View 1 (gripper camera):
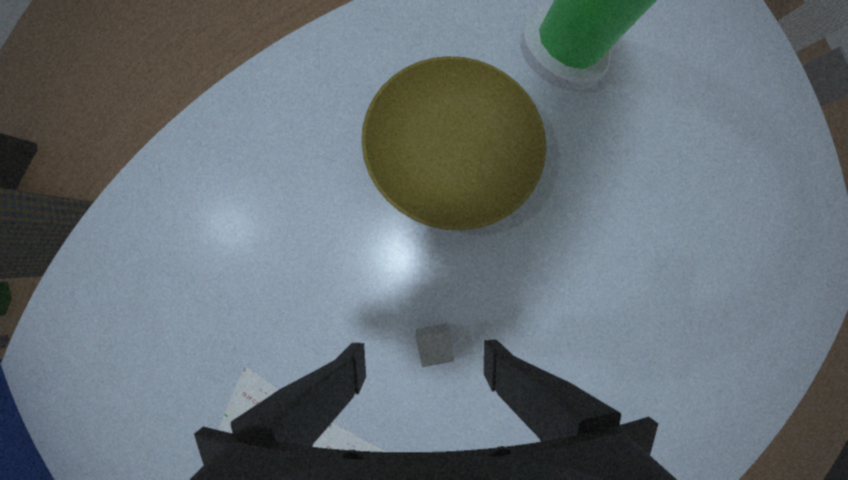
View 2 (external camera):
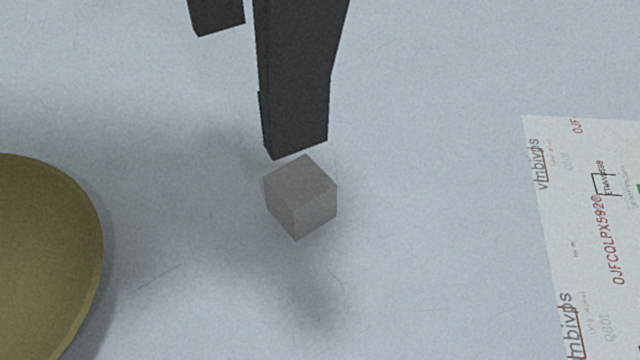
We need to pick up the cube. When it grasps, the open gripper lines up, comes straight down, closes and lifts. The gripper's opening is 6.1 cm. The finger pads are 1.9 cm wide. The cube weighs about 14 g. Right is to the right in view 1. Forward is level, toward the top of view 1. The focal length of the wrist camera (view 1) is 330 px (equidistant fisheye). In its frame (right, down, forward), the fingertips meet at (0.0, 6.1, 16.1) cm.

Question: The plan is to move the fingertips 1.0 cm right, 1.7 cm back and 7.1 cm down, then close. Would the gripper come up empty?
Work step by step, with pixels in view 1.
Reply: Open fingertips: (395, 350) and (478, 348)
Their height above the table: 2.8 cm
Way in: clear.
Between the pads: nothing. They close 0.4 cm short of it.
Answer: Yes
